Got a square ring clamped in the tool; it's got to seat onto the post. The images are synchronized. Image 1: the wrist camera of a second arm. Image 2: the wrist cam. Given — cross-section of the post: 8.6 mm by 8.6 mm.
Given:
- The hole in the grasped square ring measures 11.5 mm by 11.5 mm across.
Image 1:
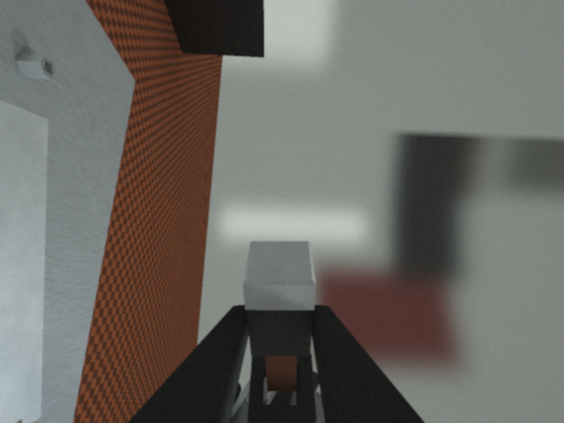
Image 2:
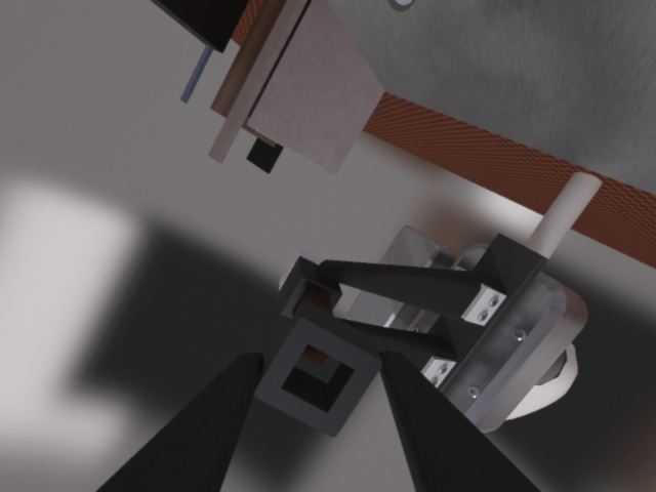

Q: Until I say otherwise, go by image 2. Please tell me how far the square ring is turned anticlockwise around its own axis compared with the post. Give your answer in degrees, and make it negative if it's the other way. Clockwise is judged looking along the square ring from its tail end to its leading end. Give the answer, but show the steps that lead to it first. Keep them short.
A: Across its leading end, its midline runs from [282, 334] to [354, 373]
Matched to the post, that would run from [282, 334] to [355, 372]
So it's rolled about 1° clockwise
Answer: -1

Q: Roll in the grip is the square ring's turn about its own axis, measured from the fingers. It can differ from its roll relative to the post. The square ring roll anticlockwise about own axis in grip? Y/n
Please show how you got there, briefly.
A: Across its leading end, its midline runs from [282, 334] to [354, 373]
Square in the fingers, that would run from [277, 354] to [360, 353]
So it's rolled about 31° clockwise
Answer: No

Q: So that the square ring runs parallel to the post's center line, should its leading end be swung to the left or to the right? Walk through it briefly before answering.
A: Leading end at [318, 353]
10 mm back along its center line: [318, 375]
If it were straight, that would be at [323, 382]
The difference has a component of 3.9 px to the left
At about 4.65 px/mm, that's 3.9 / 4.65 = 0.8 mm
Its tail end leans asin(0.8 / 10) = 5° that way, so its leading end points to the right
Answer: Left

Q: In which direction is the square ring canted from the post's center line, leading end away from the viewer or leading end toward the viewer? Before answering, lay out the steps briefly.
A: Leading end at [318, 353]
10 mm back along its center line: [318, 375]
If it were straight, that would be at [323, 382]
The difference has a component of 7.1 px toward the viewer
At about 3.77 px/mm, that's 7.1 / 3.77 = 1.9 mm
Its tail end leans asin(1.9 / 10) = 11° that way, so its leading end points away from the viewer
Answer: Away

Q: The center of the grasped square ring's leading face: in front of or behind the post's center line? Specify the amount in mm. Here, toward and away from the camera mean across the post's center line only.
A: Behind, 0.4 mm
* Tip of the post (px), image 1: [281, 377]
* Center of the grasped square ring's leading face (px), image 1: [282, 383]
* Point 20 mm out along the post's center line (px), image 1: [282, 410]
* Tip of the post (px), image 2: [316, 345]
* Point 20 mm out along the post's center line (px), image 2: [324, 406]
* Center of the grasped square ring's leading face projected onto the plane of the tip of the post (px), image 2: [317, 347]
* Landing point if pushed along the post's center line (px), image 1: [282, 378]
